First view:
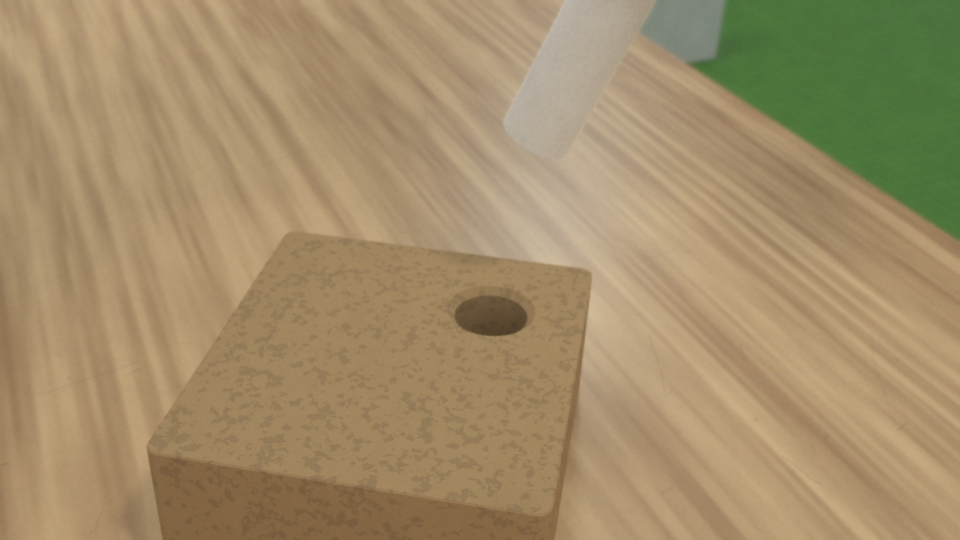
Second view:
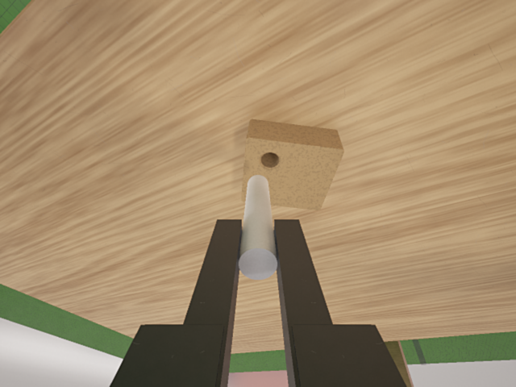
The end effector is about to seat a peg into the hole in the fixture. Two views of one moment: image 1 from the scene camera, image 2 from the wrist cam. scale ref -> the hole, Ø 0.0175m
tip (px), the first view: (536, 135)
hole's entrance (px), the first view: (491, 310)
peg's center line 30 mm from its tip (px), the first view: (599, 20)
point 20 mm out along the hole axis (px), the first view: (495, 237)
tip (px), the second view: (257, 184)
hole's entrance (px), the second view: (270, 161)
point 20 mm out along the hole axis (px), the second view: (269, 174)
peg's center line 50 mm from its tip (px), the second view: (257, 213)
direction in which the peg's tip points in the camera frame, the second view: [0.00, -0.37, 0.93]
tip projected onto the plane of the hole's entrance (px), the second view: (260, 154)
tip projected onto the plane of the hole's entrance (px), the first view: (524, 292)
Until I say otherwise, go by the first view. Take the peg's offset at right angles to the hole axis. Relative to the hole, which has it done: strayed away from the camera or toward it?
away
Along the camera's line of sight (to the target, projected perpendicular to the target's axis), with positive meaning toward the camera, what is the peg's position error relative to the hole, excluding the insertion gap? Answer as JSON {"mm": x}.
{"mm": -8.5}
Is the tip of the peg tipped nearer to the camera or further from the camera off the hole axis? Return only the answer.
further
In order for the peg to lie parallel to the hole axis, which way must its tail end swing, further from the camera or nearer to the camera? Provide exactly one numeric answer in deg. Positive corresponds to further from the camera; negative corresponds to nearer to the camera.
4.0
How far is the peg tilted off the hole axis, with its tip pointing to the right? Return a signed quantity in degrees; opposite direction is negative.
-21.7
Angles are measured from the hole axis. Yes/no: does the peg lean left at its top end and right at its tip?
no
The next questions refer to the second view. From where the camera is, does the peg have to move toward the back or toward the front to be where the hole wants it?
back
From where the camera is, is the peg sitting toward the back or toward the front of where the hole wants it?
front
